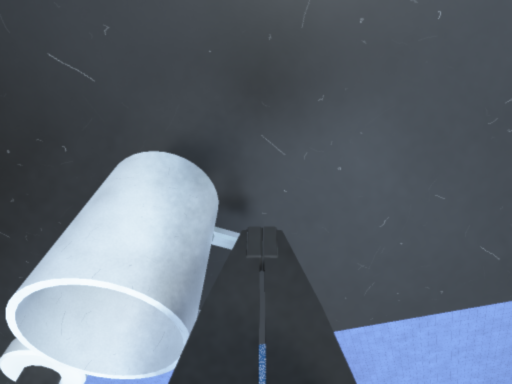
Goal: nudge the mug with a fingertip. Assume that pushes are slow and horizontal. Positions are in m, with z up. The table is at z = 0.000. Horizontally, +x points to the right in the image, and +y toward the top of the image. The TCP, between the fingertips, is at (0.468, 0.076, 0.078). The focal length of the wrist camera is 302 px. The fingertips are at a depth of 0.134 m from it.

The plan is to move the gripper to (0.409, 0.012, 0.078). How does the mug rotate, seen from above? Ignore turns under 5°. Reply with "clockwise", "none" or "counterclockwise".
clockwise

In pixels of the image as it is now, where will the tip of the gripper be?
(155, 317)

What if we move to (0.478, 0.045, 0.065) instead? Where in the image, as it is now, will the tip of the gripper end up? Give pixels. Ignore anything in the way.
(280, 261)

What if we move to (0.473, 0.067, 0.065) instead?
(271, 230)

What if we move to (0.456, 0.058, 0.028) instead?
(242, 200)

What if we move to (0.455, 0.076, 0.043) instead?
(238, 189)
